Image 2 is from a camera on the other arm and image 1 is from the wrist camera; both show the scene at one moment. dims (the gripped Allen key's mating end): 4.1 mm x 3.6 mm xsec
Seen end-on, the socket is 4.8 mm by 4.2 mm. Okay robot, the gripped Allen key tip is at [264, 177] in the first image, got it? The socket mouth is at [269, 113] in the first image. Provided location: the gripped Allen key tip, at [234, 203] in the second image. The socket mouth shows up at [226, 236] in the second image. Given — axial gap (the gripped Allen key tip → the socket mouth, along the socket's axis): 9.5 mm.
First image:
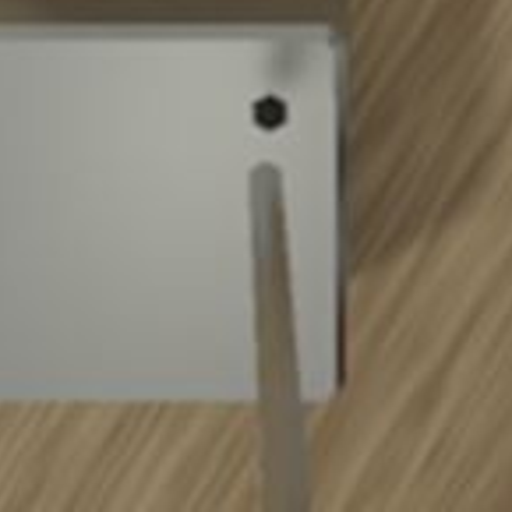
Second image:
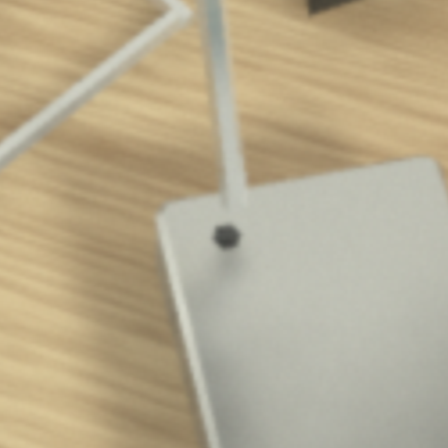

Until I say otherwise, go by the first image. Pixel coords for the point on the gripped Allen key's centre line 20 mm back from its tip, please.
[273, 311]

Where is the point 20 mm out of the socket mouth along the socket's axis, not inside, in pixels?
[250, 239]

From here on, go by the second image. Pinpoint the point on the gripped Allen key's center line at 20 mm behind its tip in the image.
[225, 122]

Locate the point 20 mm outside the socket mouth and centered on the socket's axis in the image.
[230, 172]

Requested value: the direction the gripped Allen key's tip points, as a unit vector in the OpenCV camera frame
[0.14, 0.71, 0.69]

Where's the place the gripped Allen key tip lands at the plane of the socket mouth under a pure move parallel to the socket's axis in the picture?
[232, 233]

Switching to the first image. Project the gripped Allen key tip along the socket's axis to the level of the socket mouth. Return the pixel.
[273, 121]

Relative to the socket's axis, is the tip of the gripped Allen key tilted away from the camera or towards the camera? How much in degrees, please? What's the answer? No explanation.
4.9 degrees away

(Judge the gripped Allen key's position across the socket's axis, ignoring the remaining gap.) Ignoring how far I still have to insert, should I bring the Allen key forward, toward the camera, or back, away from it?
I should bring it forward.

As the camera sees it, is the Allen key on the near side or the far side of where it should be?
the far side

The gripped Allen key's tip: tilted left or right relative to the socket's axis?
left

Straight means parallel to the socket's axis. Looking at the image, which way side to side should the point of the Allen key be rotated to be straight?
Right
